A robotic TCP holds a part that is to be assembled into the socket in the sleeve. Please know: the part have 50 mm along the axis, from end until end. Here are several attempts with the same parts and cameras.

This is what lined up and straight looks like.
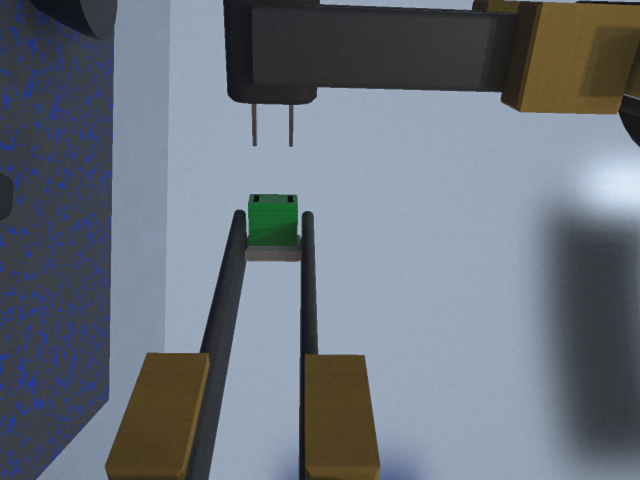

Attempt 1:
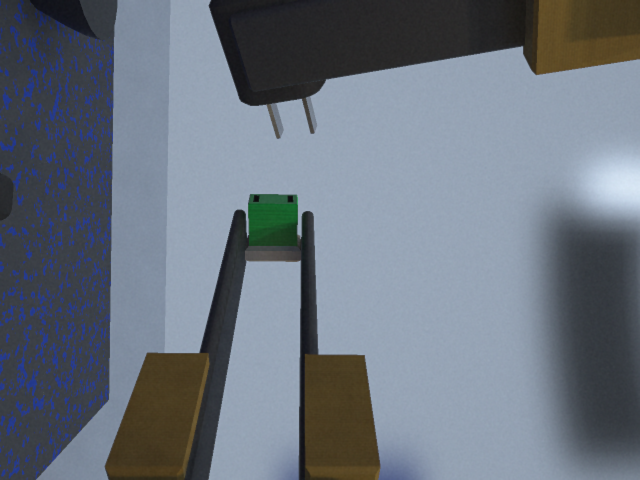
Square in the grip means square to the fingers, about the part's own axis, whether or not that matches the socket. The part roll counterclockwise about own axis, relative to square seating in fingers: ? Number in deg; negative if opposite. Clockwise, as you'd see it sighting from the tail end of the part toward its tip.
0
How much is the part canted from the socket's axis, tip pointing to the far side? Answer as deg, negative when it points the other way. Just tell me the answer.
+10
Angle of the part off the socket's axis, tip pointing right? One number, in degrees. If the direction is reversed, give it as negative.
+15
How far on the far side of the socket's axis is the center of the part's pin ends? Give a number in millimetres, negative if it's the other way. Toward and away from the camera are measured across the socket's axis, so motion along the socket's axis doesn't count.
+2.9
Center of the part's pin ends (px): (297, 132)
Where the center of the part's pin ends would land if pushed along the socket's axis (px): (296, 196)

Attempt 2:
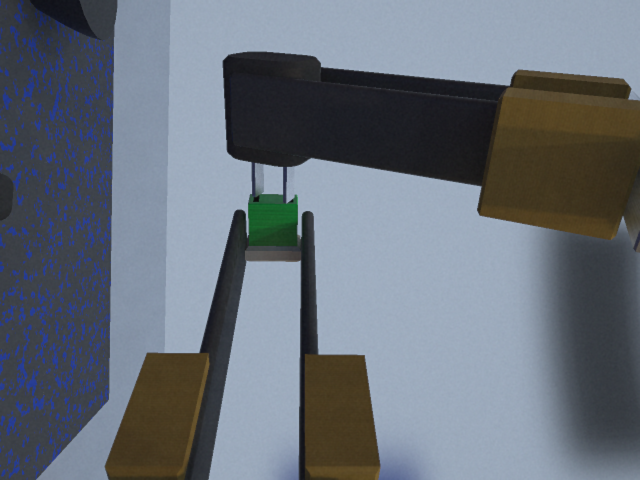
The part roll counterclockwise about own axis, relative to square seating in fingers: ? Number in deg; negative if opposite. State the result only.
0
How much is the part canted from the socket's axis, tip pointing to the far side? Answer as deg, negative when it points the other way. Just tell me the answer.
0
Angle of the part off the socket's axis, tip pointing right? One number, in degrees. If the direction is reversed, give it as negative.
0
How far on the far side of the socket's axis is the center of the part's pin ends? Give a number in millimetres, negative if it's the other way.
-2.6
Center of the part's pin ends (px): (273, 198)
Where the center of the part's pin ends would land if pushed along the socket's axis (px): (273, 201)

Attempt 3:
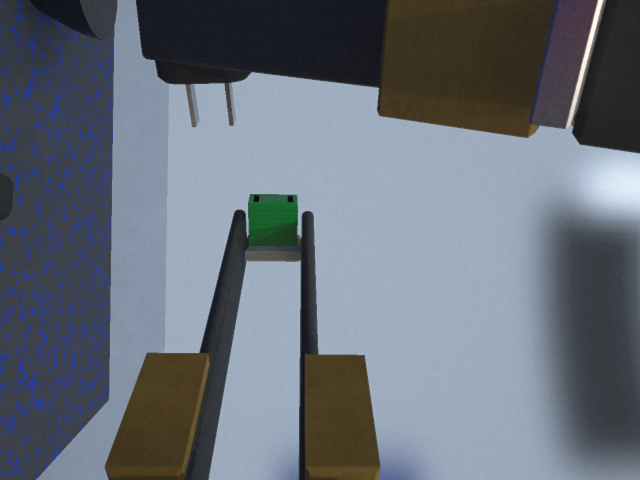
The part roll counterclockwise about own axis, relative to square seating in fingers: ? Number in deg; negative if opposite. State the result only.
+31
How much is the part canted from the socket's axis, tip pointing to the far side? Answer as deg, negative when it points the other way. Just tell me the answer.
+4
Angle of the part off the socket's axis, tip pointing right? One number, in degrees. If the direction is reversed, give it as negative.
+4
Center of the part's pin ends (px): (214, 124)
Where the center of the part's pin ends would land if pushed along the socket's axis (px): (218, 199)
